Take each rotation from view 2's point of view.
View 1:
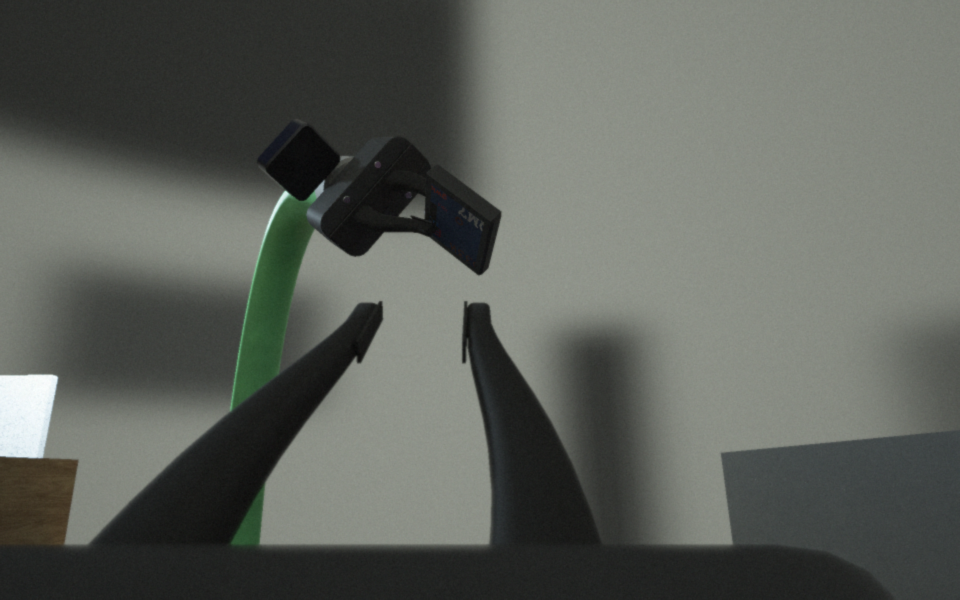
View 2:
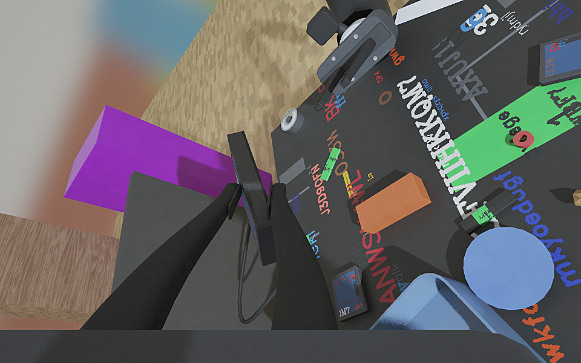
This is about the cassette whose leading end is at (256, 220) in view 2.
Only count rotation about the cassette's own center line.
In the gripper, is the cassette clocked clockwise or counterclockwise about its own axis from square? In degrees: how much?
18° counterclockwise
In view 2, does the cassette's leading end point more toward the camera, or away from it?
Away
